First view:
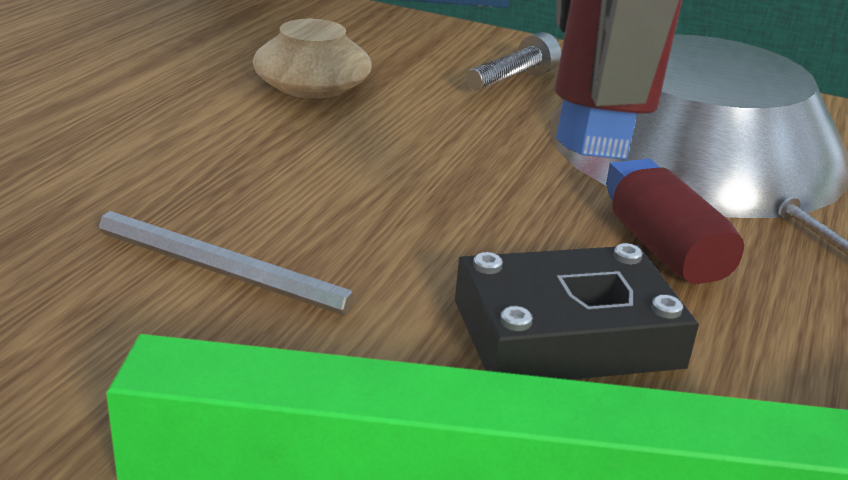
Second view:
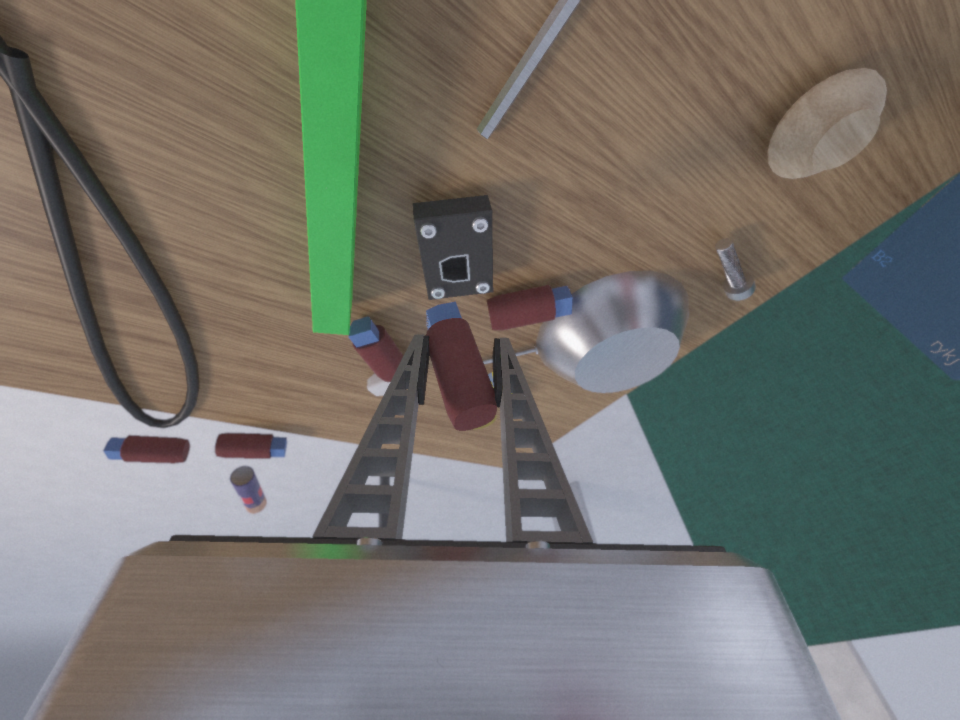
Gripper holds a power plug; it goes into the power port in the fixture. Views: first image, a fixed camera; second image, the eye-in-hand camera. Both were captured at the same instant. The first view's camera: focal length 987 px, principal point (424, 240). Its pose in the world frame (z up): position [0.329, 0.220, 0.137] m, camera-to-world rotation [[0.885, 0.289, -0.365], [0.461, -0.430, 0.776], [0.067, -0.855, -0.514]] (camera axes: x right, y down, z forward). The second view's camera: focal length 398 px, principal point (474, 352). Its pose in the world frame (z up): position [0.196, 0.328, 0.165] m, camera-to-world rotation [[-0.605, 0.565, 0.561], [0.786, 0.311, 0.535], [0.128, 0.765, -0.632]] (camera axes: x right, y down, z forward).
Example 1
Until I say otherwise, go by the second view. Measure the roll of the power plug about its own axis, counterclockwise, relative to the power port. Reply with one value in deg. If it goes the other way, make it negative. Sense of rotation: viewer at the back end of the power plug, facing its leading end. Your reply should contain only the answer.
-6
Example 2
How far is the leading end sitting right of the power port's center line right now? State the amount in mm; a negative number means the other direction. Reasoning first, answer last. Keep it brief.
Leading end at (440, 315), power port at (454, 269)
Gap along the axis ≈ 40.4 mm
Pushed straight in, it lands at (434, 252)
Its miss has a component of 18.3 px left
Scale that way ≈ 2.15 px/mm
Offset = 18.3 / 2.15 = 8.5 mm
Answer: -8.5
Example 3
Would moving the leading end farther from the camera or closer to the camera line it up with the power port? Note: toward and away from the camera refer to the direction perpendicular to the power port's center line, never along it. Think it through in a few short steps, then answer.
The second view: leading end at (440, 315), power port at (454, 269)
The first view: leading end at (595, 149), power port at (599, 290)
Let g be the gap along the axis, d the offset away from the second view's camera, and s the offset to the right in the second view
s ≈ -8.5 mm
In the second view it looks 16.4 mm out along the axis: 0.63 g + 0.78 d + 0.03 s = 16.4
In the first view it looks -5.9 mm across the axis (right is positive): 0.89 d - 0.46 s = -5.9
Solving: g = 40.1 mm, d = -11.0 mm
Answer: Farther
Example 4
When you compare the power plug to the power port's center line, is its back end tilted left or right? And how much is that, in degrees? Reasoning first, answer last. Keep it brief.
Leading end at (440, 315)
30 mm back along its center line: (462, 379)
If it were straight, that would be at (447, 376)
The difference has a component of 14.7 px right
At about 2.89 px/mm, that's 14.7 / 2.89 = 5.1 mm
Its back end leans asin(5.1 / 30) = 10° that way, so its leading end points left
Answer: Right, 10°
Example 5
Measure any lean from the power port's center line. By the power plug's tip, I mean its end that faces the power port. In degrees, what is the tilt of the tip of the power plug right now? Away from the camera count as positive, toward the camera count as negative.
-7°
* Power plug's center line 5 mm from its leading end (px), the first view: (600, 125)
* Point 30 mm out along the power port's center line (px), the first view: (621, 174)
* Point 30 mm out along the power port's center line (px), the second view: (461, 313)
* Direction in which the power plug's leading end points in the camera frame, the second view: [-0.30, -0.80, 0.52]
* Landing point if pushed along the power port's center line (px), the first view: (566, 315)
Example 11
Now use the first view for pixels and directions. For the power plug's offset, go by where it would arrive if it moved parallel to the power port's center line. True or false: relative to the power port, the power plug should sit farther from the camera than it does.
True
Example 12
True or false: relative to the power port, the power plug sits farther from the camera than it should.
False
